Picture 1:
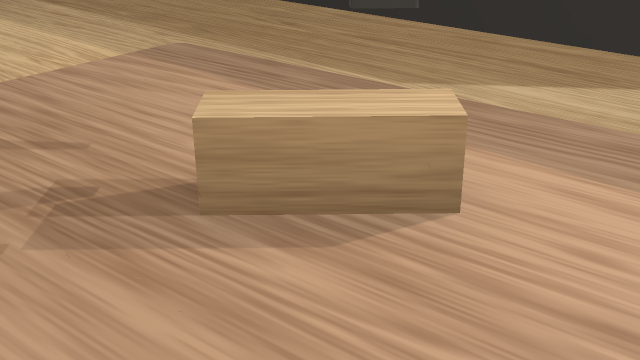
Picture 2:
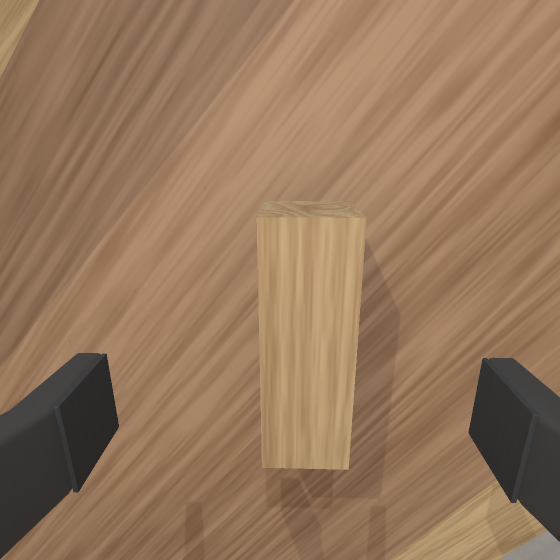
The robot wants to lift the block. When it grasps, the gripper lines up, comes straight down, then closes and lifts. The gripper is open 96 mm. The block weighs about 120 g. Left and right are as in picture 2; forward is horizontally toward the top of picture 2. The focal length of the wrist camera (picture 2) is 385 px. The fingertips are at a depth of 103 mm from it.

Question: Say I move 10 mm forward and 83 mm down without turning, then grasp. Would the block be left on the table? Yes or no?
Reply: No

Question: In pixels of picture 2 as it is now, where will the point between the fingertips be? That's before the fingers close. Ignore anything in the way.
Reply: (291, 266)

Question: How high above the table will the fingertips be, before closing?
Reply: 10 mm
